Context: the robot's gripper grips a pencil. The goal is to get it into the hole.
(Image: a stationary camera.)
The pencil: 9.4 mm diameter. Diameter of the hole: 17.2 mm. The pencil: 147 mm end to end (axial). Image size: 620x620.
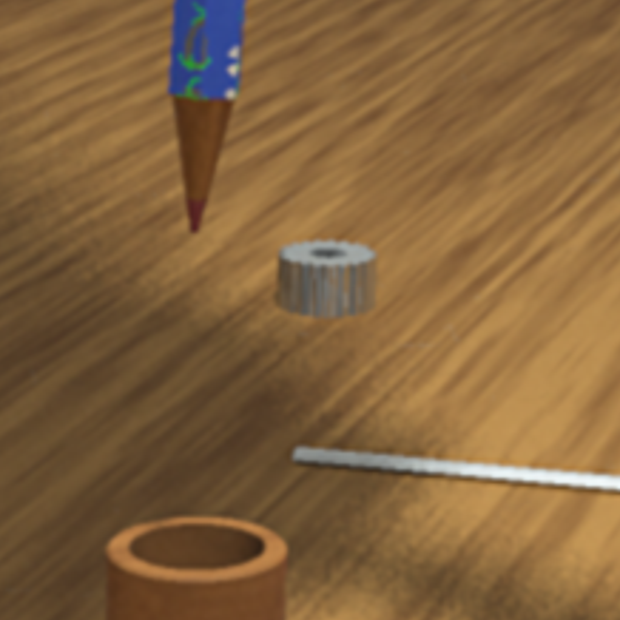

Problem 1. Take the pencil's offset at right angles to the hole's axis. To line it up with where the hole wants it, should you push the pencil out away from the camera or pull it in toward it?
Push out
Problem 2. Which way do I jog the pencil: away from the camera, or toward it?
away
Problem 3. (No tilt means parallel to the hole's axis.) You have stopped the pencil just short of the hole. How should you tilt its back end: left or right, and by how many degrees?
Left, 2°
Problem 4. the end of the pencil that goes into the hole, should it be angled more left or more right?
right
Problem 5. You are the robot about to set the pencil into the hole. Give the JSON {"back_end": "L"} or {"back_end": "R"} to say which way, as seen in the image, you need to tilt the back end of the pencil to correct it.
{"back_end": "L"}
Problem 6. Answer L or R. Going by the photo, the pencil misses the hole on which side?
L
